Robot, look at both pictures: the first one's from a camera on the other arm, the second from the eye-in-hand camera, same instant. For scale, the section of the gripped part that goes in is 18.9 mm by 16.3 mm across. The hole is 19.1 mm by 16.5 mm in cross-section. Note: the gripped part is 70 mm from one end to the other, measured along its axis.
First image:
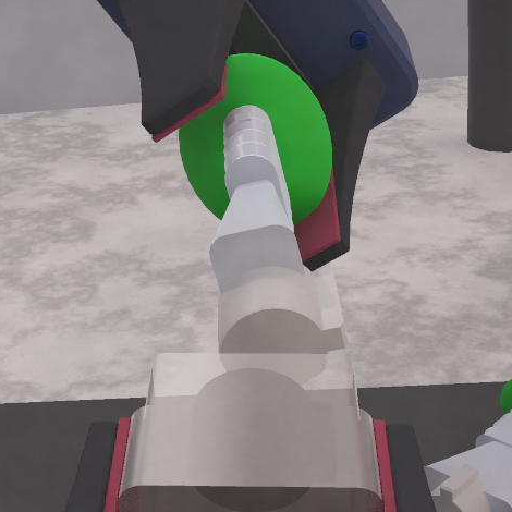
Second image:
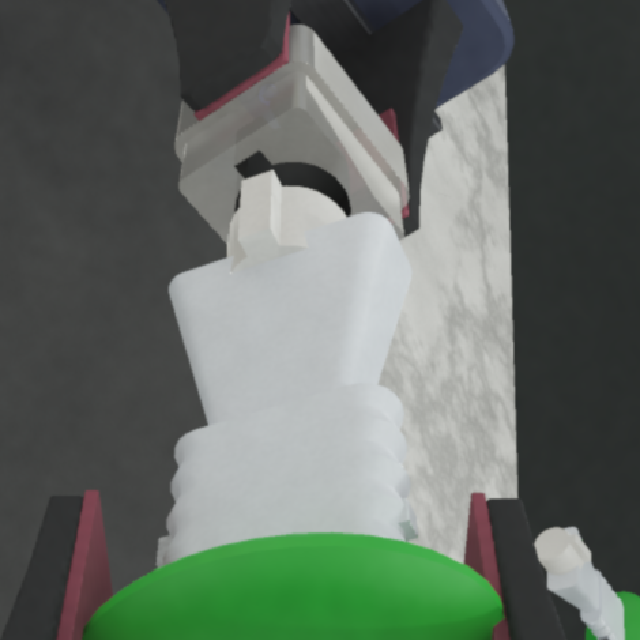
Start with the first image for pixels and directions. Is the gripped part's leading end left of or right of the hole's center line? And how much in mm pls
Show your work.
Tip at (273, 351), hole at (252, 413)
Gap along the axis ≈ 10.9 mm
Pushed straight in, it lands at (274, 404)
Its miss has a component of 21.5 px right
Scale that way ≈ 7.3 px/mm
Offset = 21.5 / 7.3 = 2.9 mm
Answer: right, 2.9 mm
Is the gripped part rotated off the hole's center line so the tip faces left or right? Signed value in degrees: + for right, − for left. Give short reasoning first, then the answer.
Tip at (273, 351)
50 mm back along its center line: (259, 185)
If it were straight, that would be at (272, 175)
The difference has a component of 13.1 px left
At about 5.32 px/mm, that's 13.1 / 5.32 = 2.5 mm
Its tail end leans asin(2.5 / 50) = 3° that way, so its tip points right
Answer: +3
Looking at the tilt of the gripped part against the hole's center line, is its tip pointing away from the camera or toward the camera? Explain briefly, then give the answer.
Tip at (273, 351)
50 mm back along its center line: (259, 185)
If it were straight, that would be at (272, 175)
The difference has a component of 8.8 px away from the camera
At about 4.56 px/mm, that's 8.8 / 4.56 = 1.9 mm
Its tail end leans asin(1.9 / 50) = 2° that way, so its tip points toward the camera
Answer: toward
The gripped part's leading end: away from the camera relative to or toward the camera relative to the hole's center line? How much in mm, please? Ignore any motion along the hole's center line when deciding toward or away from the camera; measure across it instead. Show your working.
The first image: tip at (273, 351), hole at (252, 413)
The second image: tip at (289, 234), hole at (292, 212)
Let g be the gap along the axis, d the offset away from the first image's camera, and s the offset to the right in the first image
s ≈ 2.9 mm
In the first image it looks 8.9 mm out along the axis: 0.7 g - 0.72 d + 0.01 s = 8.9
In the second image it looks 2.9 mm out along the axis: 0.53 g + 0.5 d - 0.69 s = 2.9
Solving: g = 10.9 mm, d = -1.7 mm
Answer: toward, 1.7 mm
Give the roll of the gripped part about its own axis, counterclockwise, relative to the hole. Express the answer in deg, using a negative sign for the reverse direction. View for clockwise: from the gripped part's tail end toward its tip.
-13
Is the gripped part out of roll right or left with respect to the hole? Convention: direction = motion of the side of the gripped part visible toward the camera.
left
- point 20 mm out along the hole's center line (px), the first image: (254, 321)
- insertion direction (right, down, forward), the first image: [-0.03, 0.55, -0.83]
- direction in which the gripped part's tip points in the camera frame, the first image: [0.02, 0.52, -0.85]
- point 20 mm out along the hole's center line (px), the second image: (292, 295)
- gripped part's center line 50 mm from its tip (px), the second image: (285, 527)
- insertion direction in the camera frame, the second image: [0.04, -0.58, 0.81]
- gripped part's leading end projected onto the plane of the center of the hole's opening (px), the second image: (290, 192)
